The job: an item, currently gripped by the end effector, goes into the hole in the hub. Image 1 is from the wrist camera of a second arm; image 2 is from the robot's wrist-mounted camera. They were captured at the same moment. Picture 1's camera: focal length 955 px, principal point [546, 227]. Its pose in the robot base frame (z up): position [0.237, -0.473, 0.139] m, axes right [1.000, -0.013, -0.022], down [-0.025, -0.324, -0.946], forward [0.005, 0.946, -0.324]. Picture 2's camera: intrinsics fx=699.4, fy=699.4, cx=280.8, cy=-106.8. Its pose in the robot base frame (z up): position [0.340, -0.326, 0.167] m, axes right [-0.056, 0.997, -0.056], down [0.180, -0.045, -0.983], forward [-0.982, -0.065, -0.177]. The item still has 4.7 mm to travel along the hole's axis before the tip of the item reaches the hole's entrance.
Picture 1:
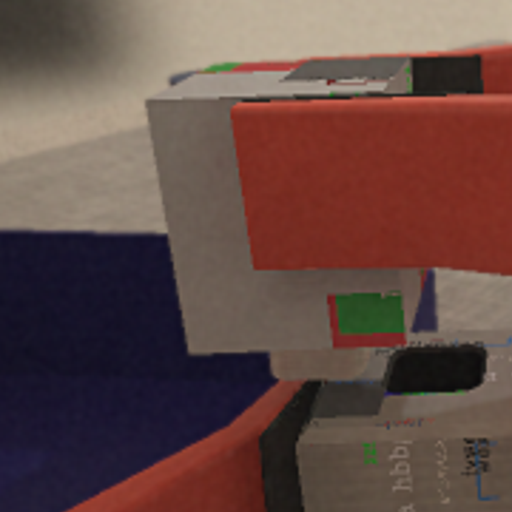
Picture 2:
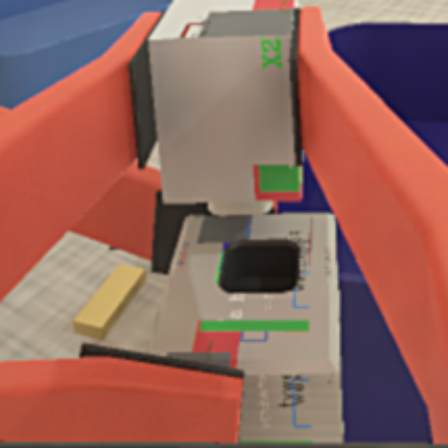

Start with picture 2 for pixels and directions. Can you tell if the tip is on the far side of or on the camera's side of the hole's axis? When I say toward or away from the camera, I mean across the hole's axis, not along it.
Far side

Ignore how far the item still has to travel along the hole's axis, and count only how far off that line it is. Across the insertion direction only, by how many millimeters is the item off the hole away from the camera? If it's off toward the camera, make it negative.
+15.7 mm

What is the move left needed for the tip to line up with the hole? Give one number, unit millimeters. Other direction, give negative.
-2.6

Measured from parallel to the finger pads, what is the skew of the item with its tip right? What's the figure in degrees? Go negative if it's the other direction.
0
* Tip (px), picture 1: [325, 358]
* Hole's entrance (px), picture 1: [435, 368]
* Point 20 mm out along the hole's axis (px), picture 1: [425, 244]
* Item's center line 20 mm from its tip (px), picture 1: [309, 228]
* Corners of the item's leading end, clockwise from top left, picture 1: [292, 341], [375, 338], [361, 377], [271, 381]
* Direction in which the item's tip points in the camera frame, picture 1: [0.04, 0.94, 0.33]
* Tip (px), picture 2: [242, 196]
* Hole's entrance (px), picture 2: [260, 265]
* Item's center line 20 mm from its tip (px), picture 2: [236, 109]
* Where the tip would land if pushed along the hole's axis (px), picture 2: [243, 216]
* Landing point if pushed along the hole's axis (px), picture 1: [329, 387]

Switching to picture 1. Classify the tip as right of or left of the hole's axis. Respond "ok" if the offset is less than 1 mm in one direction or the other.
Left

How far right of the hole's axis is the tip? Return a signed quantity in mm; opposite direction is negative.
-15.8
